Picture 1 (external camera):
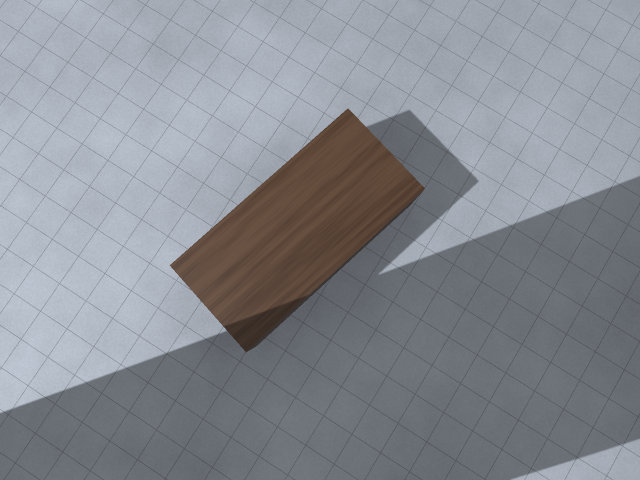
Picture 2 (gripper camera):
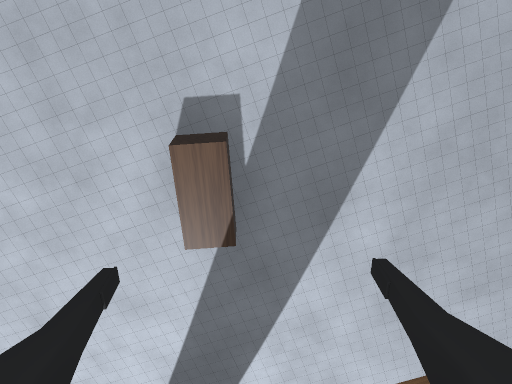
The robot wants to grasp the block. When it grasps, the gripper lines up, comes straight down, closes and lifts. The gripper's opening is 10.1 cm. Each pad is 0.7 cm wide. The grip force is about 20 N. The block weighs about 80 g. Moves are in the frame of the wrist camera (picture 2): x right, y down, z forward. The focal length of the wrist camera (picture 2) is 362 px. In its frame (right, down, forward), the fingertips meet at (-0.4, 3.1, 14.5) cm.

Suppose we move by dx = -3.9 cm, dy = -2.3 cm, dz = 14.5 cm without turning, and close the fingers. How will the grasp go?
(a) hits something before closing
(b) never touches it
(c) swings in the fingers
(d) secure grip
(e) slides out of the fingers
b

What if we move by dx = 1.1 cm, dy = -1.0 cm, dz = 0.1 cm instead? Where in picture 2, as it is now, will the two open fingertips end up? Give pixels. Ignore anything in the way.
(146, 247) and (397, 239)

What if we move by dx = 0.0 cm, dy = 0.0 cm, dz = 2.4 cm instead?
(138, 262) and (354, 254)

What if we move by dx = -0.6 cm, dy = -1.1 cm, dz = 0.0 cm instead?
(104, 245) and (356, 237)
